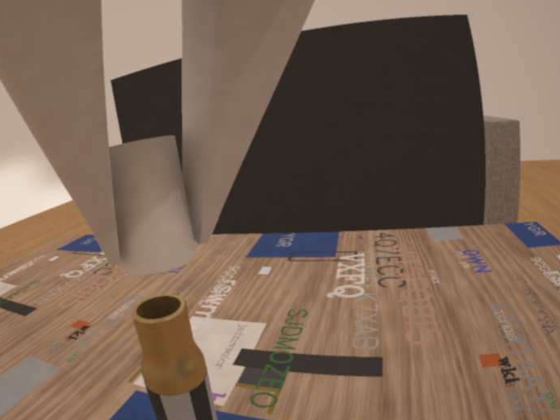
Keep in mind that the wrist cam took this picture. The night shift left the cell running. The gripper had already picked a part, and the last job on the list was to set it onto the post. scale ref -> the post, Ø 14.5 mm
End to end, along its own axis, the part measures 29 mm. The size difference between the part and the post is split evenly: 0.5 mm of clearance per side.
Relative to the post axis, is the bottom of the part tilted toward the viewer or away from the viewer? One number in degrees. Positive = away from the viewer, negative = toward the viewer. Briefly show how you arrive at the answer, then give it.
If it were straight, the part would be seen about 69° from end-on
It's seen about 73° from end-on
Its tail end leans 73 - 69 = 4° away from the viewer, so its bottom points toward the viewer
So: -4
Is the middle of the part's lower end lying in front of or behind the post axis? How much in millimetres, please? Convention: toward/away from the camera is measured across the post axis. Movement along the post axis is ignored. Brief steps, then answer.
Bottom at x=158, y=261, post at x=158, y=307
Gap along the axis ≈ 12.3 mm
Pushed straight on, it lands at x=168, y=304
Its miss has a component of 0.8 px away from the viewer
Scale that way ≈ 1.81 px/mm
Offset = 0.8 / 1.81 = 0.4 mm
So: behind, 0.4 mm
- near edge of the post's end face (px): x=161, y=320
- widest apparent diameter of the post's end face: 56 px
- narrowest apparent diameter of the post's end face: 26 px
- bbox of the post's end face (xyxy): [131, 293, 185, 322]
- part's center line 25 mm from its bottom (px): x=137, y=161
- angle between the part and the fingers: 25°
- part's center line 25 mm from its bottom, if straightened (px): x=137, y=161
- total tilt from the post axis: 4°
